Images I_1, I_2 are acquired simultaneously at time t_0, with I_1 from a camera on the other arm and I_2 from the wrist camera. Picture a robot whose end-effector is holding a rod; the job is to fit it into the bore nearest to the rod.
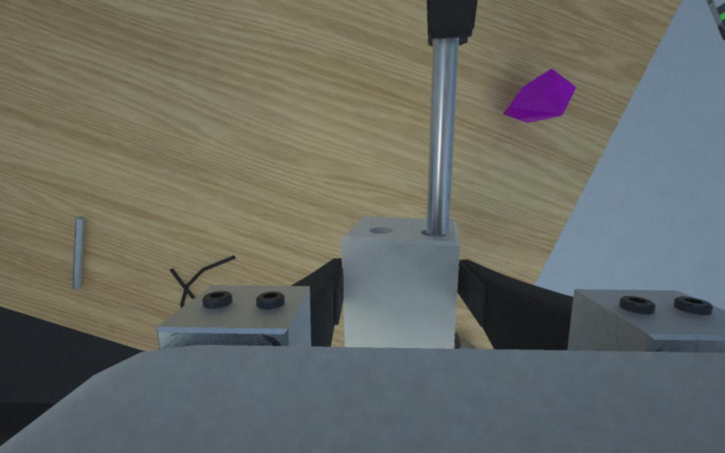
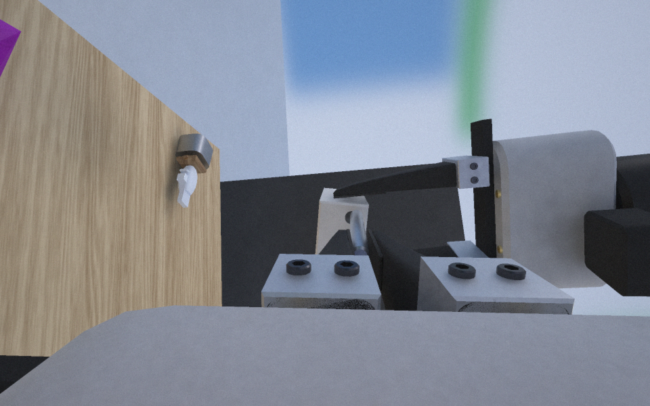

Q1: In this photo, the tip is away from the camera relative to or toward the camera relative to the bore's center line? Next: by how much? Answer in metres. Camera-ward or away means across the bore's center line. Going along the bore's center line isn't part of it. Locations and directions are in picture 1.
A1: 0.003 m toward

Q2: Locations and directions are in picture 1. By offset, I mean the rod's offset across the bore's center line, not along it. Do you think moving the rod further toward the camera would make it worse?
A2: Yes

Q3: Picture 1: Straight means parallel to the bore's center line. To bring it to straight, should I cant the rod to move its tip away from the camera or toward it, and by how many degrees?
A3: Tip away from the camera, 2°

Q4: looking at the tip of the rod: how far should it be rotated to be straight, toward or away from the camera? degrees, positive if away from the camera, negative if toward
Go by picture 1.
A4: +2°

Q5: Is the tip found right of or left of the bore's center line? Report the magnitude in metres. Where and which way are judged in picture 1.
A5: 0.002 m right
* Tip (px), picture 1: [437, 234]
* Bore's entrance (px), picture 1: [432, 232]
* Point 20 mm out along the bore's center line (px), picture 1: [434, 176]
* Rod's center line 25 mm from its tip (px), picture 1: [440, 161]
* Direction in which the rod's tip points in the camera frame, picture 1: [0.01, 0.97, 0.24]
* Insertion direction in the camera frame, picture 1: [0.02, 0.96, 0.27]
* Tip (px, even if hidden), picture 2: [356, 215]
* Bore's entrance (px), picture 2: [351, 217]
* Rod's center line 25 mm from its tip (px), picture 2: [357, 225]
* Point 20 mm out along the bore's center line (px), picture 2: [352, 225]
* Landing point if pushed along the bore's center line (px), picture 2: [356, 215]
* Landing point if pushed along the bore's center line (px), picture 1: [437, 235]
